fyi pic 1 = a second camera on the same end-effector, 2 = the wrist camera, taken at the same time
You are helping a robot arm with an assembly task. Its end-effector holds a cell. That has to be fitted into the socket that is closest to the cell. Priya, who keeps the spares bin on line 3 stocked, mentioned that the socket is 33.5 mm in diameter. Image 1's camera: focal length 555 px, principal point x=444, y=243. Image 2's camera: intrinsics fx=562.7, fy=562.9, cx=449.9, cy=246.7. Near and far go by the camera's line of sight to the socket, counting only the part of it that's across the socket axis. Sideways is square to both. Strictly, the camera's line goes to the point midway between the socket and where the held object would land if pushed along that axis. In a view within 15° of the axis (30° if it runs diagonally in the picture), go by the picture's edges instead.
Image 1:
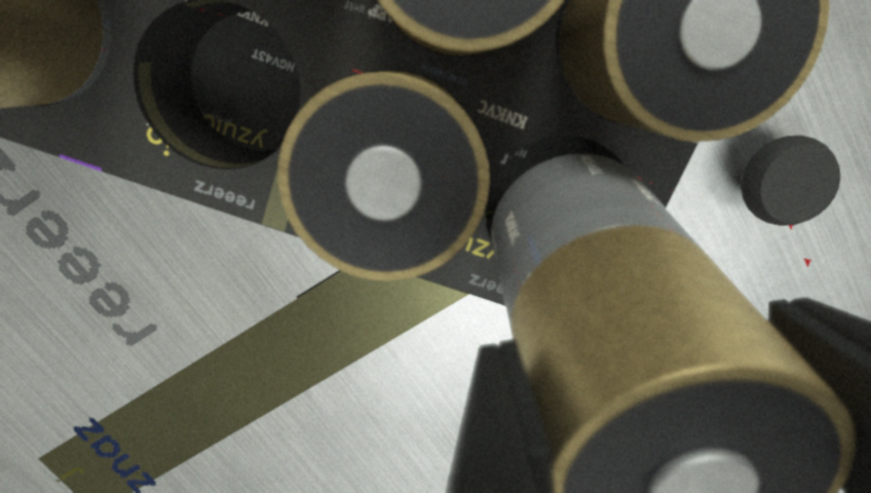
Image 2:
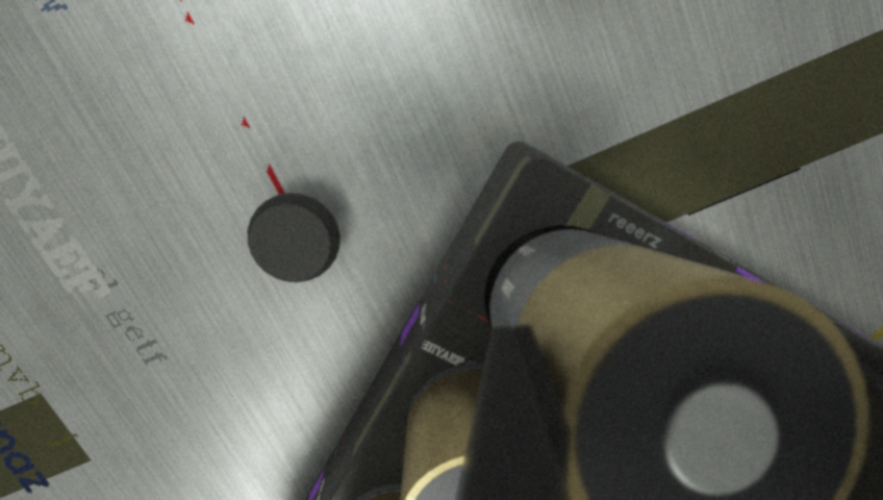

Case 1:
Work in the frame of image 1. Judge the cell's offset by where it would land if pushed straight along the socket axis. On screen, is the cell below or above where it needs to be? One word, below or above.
below
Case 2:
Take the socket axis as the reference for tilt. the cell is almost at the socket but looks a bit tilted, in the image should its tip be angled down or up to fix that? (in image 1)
its tip should be angled down.
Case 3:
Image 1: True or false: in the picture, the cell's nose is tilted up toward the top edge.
True
